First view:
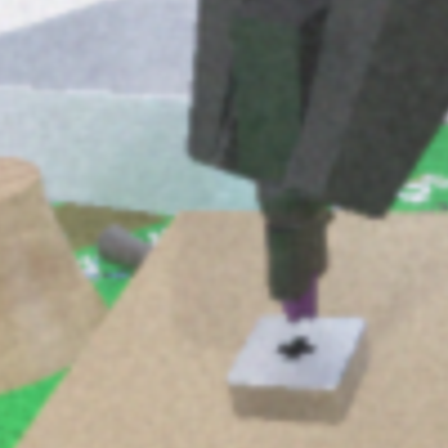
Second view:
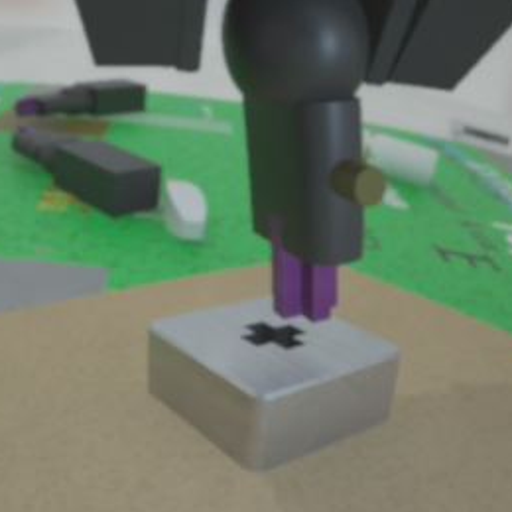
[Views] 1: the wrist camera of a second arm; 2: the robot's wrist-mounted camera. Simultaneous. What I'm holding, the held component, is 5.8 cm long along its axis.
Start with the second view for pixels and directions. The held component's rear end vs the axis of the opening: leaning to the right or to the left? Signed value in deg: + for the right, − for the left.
-5.2

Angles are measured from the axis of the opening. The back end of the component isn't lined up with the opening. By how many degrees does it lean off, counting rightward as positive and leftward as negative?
-5.2°

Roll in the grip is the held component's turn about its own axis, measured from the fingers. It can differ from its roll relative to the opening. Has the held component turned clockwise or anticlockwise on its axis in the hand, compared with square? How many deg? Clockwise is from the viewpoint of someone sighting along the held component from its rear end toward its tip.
anticlockwise, 15.4°

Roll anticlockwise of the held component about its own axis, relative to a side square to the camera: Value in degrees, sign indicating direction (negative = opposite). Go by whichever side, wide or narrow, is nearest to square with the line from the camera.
30.8

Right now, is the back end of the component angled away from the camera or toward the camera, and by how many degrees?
Toward the camera, 5.1 degrees

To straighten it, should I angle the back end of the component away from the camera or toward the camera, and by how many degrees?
Away from the camera, 5.1 degrees

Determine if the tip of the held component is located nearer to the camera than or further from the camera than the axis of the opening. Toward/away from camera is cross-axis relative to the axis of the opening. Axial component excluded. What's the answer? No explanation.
nearer

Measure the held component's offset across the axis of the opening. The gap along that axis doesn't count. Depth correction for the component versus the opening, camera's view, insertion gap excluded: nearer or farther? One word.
farther

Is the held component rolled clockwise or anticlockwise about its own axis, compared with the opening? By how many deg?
clockwise, 12.6°

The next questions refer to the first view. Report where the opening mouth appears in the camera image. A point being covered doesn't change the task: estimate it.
[296, 348]

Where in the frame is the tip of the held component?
[300, 314]

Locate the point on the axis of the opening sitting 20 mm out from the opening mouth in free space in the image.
[278, 254]

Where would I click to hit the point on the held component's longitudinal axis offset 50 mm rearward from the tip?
[289, 52]

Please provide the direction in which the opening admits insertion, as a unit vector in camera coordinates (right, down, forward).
[0.19, 0.77, 0.61]

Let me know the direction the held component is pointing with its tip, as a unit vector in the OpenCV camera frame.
[0.07, 0.75, 0.66]

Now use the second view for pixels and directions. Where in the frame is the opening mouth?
[274, 334]

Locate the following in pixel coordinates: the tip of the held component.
[305, 309]

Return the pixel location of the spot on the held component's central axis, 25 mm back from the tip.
[294, 56]

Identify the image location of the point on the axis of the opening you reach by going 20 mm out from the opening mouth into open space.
[285, 150]

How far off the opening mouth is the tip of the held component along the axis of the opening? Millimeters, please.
4.4 mm

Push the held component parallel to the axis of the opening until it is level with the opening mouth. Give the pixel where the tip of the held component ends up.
[301, 349]

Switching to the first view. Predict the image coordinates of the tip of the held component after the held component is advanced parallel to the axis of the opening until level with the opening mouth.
[303, 334]

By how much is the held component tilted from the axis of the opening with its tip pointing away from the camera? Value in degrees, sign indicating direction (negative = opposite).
2.8

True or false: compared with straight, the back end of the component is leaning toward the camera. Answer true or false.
true
